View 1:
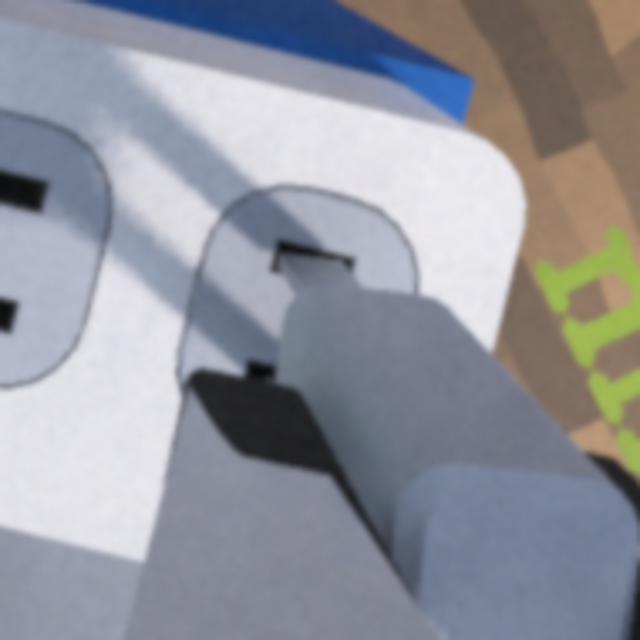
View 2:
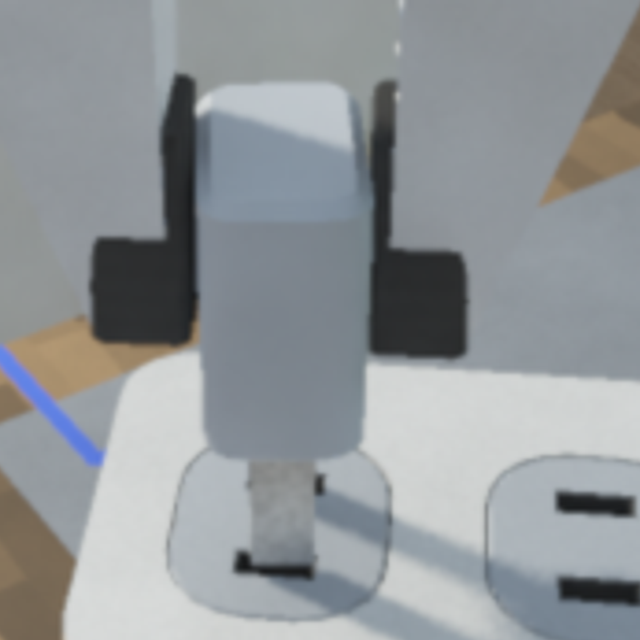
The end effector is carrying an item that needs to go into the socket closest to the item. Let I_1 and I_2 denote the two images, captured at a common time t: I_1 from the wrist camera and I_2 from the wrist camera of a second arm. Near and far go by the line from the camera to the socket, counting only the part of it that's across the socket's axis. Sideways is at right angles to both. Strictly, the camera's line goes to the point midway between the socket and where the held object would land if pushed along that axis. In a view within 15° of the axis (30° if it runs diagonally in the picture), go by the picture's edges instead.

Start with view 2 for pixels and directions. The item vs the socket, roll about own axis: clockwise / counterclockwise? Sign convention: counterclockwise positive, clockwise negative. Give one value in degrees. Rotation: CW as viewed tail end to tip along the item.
7.6
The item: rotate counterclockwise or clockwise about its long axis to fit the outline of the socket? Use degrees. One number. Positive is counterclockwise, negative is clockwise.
-7.6
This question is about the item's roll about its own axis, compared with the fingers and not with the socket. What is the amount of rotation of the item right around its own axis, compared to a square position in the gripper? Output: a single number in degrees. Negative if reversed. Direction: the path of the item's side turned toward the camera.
6.0
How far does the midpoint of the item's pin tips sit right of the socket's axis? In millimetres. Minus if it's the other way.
0
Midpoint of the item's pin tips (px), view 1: (301, 324)
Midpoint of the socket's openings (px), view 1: (297, 324)
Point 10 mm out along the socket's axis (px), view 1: (327, 373)
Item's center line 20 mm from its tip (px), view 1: (369, 433)
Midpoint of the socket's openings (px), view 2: (280, 522)
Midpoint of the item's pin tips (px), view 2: (279, 518)
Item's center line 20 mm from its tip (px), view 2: (280, 366)
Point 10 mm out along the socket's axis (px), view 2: (281, 448)
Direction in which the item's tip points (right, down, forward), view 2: [0.03, 0.83, 0.55]
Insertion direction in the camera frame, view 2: [0.03, 0.83, 0.55]
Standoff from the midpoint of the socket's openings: 1 mm
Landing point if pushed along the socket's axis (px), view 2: (279, 524)
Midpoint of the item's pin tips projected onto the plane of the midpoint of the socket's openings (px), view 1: (299, 321)
